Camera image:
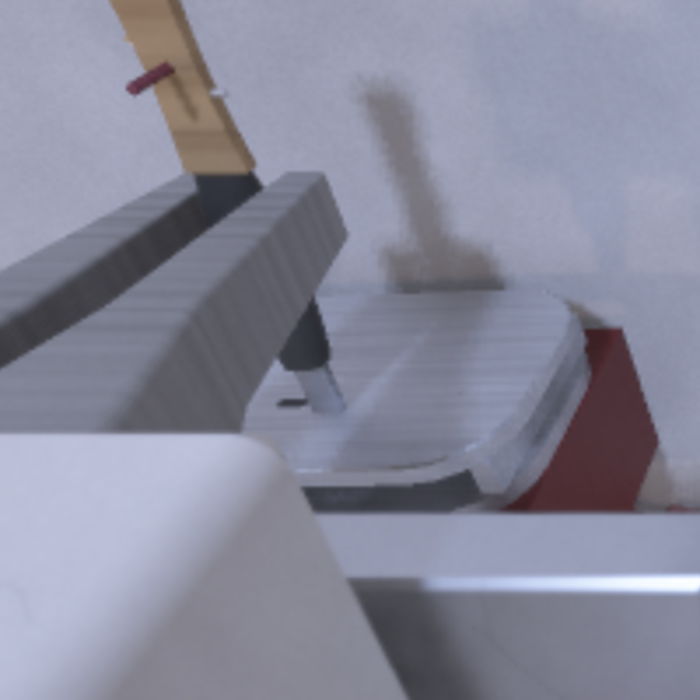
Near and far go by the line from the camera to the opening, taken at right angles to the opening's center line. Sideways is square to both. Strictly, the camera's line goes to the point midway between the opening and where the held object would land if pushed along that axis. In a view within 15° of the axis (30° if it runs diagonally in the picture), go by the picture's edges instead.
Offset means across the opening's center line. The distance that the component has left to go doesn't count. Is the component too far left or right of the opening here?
right
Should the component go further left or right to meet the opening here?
left
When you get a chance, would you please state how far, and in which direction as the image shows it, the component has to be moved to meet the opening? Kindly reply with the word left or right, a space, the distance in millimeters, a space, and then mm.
left 3 mm
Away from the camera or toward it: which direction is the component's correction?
Away from the camera.
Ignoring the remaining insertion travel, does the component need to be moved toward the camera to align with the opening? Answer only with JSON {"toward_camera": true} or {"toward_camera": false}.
{"toward_camera": false}
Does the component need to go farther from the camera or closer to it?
Farther from the camera, by 6 mm.
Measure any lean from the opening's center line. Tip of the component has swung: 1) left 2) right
1
